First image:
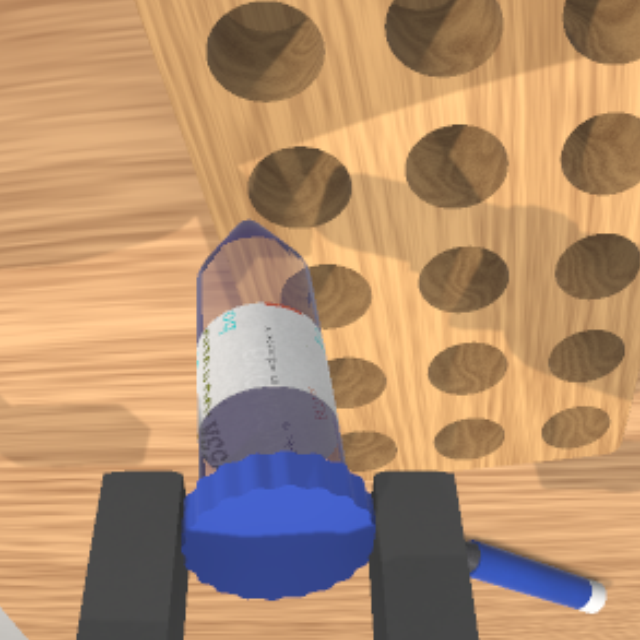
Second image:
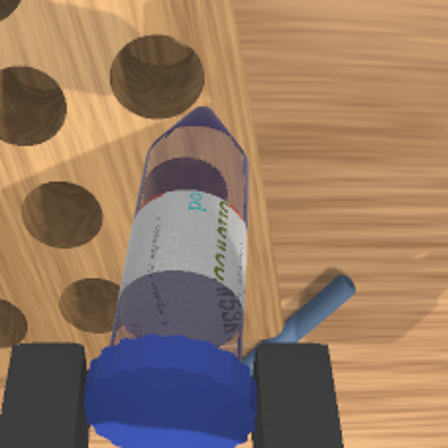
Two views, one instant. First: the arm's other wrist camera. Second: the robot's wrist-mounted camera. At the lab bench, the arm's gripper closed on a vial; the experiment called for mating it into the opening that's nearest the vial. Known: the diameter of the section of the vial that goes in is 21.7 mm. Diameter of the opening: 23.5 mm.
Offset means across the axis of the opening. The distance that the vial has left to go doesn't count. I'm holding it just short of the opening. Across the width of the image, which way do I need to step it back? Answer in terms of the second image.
To the left.

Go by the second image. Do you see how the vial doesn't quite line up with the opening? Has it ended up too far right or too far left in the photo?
It's ended up too far right.

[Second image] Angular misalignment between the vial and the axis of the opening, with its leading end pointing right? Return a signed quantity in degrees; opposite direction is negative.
5

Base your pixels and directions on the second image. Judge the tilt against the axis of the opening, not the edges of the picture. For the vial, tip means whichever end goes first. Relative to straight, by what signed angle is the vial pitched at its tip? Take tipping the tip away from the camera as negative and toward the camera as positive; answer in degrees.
+7°

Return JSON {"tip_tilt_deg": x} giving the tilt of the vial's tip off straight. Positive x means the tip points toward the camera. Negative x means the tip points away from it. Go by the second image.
{"tip_tilt_deg": 7}

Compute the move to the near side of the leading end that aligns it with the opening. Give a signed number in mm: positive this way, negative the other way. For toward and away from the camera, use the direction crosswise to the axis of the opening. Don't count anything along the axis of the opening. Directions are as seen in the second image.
1.8
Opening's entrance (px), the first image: x=299, y=189
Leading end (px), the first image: x=248, y=230
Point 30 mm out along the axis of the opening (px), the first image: x=301, y=278
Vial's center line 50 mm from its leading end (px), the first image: x=264, y=396
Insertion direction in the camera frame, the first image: [0.00, -0.85, 0.53]
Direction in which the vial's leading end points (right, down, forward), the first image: [-0.09, -0.77, 0.63]
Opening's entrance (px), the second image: x=156, y=78
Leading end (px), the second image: x=202, y=115
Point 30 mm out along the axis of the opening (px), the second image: x=153, y=135
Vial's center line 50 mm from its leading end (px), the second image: x=184, y=275
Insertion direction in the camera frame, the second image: [0.00, -0.73, 0.69]
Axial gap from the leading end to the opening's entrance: 17.2 mm
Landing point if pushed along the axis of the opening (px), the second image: x=201, y=84
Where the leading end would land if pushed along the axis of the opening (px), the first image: x=250, y=182
